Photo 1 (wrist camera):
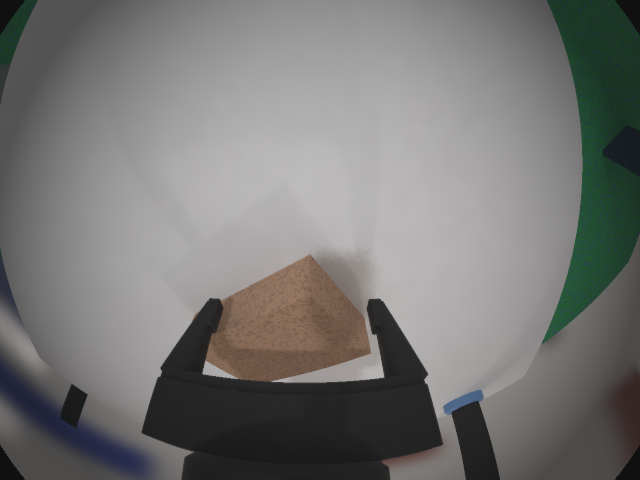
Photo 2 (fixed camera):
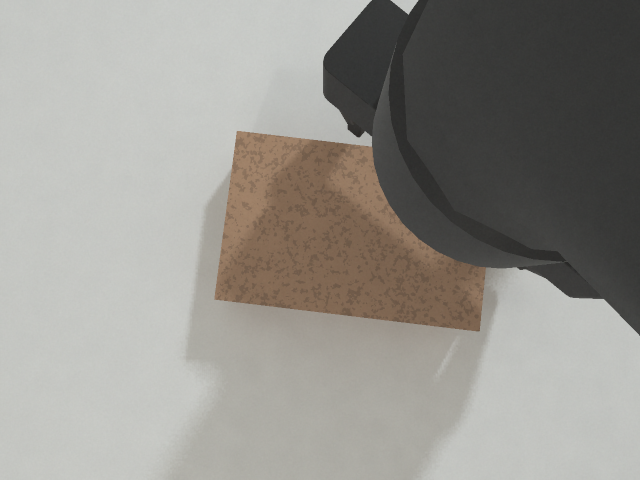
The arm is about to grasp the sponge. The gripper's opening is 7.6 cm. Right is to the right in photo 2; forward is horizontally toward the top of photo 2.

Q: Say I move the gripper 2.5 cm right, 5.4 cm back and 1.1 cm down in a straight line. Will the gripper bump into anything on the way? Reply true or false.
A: true
